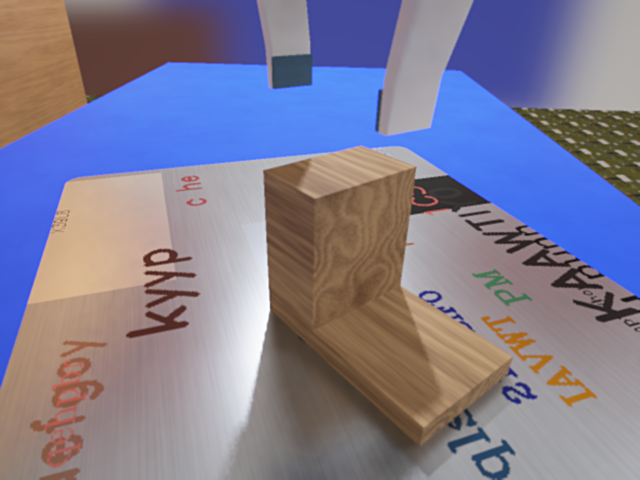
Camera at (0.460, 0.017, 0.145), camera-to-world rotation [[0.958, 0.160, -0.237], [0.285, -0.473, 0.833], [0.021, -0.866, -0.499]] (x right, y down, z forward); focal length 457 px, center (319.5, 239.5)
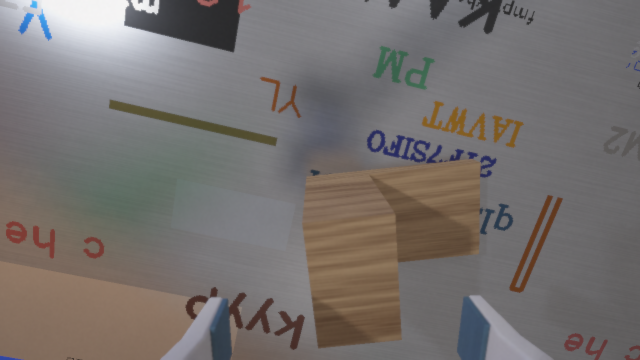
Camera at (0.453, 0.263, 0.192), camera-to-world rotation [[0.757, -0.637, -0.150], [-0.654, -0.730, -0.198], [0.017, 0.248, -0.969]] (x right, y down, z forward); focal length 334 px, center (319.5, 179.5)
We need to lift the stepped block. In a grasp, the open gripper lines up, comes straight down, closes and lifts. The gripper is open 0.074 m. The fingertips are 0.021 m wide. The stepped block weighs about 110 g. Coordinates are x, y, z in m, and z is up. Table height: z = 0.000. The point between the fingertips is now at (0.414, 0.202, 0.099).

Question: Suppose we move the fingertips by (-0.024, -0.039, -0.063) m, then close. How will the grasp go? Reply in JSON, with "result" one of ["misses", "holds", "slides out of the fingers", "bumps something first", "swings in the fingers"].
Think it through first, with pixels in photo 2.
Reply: Open fingertips: (277, 319) and (414, 318)
Their height above the table: 0.037 m
Way in: clear.
Between the pads: nothing. They close 0.004 m to the side of it.
Answer: {"result": "misses"}
